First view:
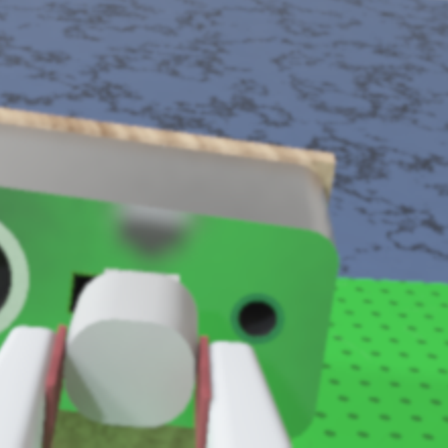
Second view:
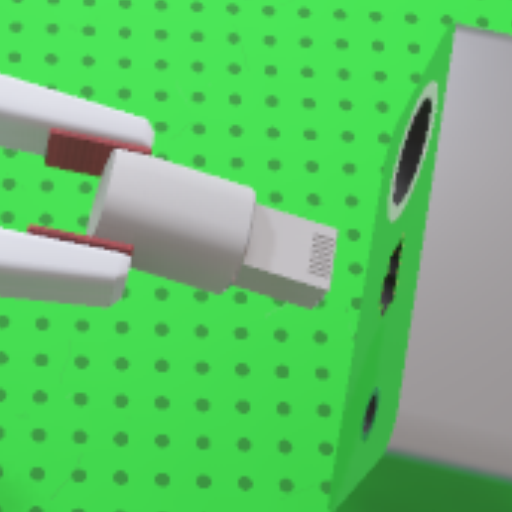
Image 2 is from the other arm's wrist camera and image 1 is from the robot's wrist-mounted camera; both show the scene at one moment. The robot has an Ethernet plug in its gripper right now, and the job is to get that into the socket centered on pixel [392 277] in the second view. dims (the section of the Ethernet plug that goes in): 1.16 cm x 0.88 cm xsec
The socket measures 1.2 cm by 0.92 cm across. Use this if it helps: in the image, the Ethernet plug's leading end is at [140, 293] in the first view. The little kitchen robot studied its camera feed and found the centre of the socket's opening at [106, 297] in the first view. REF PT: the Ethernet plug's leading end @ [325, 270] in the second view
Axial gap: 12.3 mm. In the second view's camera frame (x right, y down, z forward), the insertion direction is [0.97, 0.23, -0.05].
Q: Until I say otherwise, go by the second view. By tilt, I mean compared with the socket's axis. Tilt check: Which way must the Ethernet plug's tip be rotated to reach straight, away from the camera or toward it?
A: The tip must be rotated 9° toward the camera.
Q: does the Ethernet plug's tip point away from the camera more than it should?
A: yes
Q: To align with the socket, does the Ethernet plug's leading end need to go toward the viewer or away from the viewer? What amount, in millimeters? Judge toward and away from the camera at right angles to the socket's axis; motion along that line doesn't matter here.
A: 9.2 mm away
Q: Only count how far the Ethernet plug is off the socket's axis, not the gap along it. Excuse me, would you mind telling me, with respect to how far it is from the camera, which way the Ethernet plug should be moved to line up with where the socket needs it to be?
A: Farther from the camera
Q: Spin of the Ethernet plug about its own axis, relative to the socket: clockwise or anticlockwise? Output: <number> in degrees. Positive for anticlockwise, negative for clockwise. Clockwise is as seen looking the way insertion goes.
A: 3
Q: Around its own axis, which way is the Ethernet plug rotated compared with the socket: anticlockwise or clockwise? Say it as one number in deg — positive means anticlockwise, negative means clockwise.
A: 3
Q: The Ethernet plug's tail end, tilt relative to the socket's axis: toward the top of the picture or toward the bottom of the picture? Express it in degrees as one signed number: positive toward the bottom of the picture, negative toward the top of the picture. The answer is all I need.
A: -4
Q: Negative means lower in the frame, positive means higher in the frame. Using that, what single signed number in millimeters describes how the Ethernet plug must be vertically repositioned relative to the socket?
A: +1.2 mm
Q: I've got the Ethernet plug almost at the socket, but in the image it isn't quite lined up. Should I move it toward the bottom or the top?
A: top
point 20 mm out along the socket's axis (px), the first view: [93, 353]
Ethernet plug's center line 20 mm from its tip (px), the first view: [135, 330]
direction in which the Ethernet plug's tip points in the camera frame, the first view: [0.00, 0.00, 1.00]
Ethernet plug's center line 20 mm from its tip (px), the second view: [208, 233]
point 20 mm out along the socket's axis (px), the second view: [274, 250]
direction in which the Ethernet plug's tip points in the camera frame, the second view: [0.96, 0.27, 0.11]
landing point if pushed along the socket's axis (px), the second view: [401, 287]
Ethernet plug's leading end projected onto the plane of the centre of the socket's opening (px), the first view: [146, 262]
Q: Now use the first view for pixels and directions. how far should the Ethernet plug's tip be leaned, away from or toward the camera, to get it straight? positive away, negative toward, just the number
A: -10°
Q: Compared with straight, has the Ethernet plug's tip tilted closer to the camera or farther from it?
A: Farther from the camera.
